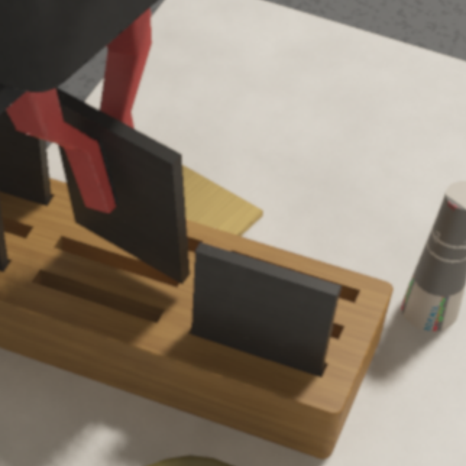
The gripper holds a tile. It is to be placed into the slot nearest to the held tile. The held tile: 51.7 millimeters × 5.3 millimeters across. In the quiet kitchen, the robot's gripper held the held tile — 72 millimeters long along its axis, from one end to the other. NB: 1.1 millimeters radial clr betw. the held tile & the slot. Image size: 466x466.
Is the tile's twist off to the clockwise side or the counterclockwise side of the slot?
clockwise
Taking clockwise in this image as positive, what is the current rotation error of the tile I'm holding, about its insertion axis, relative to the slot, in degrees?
+12.7°
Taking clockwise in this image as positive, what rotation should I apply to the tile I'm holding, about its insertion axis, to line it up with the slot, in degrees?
-12.7°
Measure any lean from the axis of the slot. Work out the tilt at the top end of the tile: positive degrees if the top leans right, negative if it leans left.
-4.4°
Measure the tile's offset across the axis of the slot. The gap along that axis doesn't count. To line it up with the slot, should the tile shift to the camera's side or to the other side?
the other side
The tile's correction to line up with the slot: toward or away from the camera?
Away
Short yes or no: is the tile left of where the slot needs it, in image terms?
No
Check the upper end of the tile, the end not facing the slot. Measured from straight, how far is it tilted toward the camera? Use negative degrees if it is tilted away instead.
10.0°
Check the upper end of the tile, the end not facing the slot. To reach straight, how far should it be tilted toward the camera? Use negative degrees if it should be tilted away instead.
-10.0°
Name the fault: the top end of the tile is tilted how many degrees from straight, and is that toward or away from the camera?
10.0 degrees toward the camera
